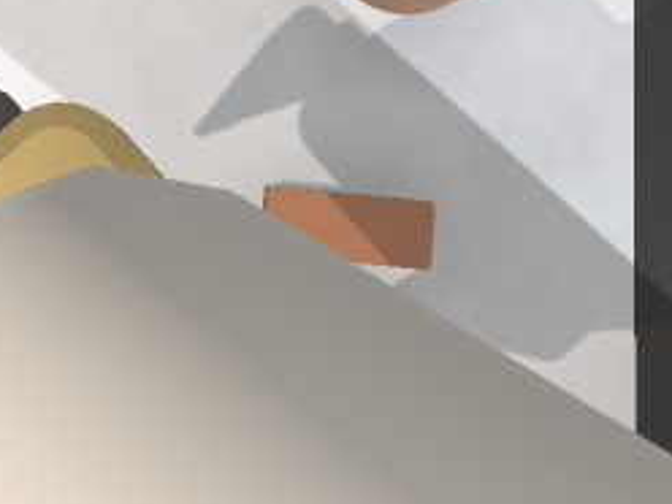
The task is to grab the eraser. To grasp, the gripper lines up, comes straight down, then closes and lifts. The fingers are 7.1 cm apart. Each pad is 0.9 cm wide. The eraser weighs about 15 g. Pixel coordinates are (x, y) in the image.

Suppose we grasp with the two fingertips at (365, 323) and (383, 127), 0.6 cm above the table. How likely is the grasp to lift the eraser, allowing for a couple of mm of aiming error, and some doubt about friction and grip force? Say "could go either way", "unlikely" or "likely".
likely
